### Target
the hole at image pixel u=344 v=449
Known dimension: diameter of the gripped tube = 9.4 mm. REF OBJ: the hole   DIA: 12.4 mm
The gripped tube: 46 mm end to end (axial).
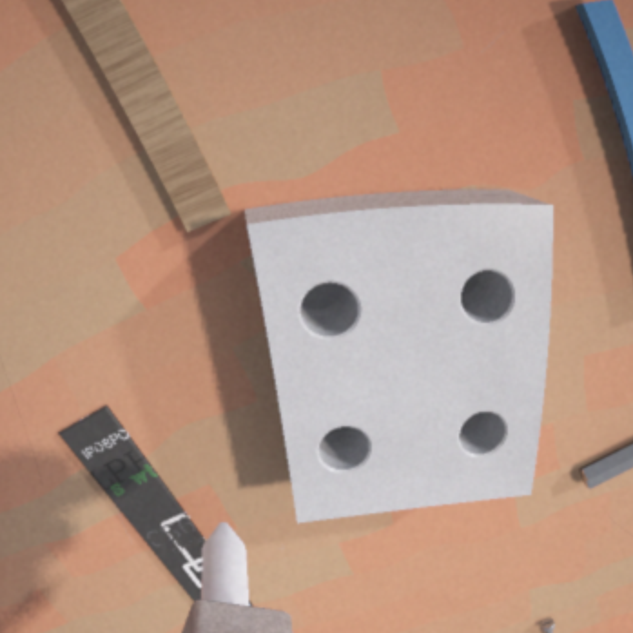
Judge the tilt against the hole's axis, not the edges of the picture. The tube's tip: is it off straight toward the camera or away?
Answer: Toward, by 2°.

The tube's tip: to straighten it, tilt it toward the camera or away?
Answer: Away, by 2°.

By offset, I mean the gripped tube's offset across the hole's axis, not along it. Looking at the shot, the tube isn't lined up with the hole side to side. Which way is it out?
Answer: Left

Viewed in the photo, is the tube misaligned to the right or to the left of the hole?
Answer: Left

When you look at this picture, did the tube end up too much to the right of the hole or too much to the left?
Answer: left

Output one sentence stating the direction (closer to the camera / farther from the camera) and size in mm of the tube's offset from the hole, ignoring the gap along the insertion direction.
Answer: The tube is 7.0 mm farther from the camera.

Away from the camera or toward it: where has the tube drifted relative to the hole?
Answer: Away from it

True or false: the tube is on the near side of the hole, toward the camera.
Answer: False
